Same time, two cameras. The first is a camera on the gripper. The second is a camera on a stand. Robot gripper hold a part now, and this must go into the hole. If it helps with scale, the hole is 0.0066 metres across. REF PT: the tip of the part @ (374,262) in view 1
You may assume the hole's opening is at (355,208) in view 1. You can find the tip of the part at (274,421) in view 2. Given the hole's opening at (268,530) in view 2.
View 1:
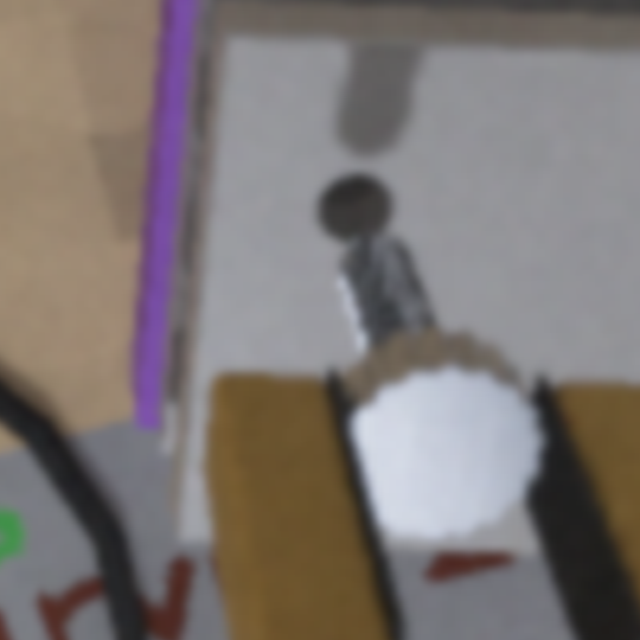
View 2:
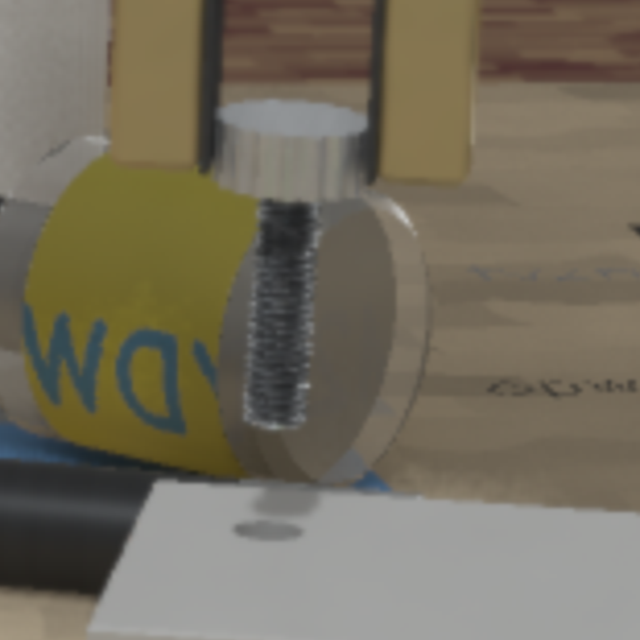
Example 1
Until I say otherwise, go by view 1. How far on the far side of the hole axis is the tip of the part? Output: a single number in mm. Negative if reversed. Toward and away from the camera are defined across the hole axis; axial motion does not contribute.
-0.1
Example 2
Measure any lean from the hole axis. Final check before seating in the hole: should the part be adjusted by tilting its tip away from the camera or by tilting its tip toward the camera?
It should be adjusted by tilting its tip 2.1° away from the camera.
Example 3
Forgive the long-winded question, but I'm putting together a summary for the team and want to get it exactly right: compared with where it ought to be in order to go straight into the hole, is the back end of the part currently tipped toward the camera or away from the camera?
Away
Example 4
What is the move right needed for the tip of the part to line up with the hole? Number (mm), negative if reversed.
-0.2
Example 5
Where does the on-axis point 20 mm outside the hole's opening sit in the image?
(390,320)
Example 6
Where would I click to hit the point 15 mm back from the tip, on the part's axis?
(407,357)
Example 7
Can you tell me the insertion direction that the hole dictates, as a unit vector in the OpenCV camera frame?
[0.00, -0.49, 0.87]
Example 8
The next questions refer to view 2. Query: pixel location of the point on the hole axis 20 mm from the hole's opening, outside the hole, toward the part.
(277,321)
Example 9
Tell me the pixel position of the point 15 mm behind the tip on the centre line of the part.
(284,264)
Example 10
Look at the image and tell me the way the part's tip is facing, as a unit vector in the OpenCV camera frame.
[-0.06, 0.95, 0.31]
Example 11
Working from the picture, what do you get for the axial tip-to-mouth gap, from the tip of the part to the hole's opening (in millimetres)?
10.5
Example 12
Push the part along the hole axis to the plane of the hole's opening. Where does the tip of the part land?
(269,530)
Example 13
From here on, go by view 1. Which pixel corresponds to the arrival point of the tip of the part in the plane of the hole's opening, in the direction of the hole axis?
(356,206)
